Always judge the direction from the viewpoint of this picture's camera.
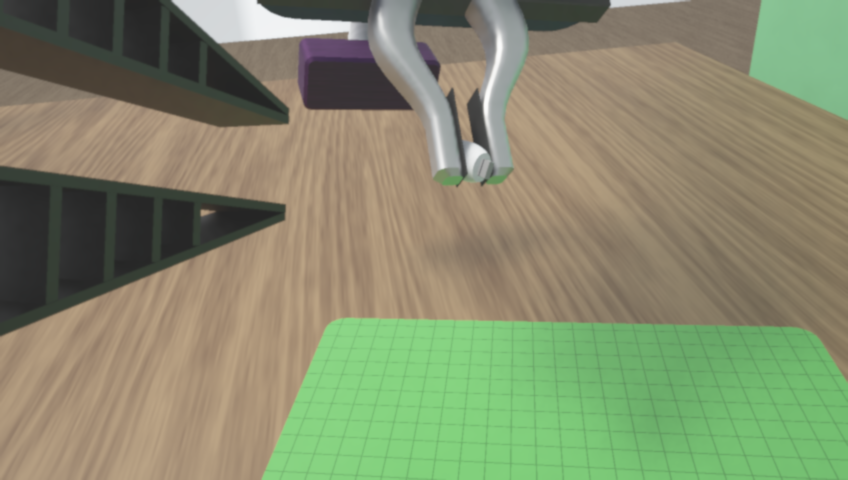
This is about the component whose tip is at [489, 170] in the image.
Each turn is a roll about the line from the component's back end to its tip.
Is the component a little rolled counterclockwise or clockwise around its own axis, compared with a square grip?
Clockwise

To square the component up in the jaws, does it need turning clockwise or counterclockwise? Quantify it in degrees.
Counterclockwise, 16°
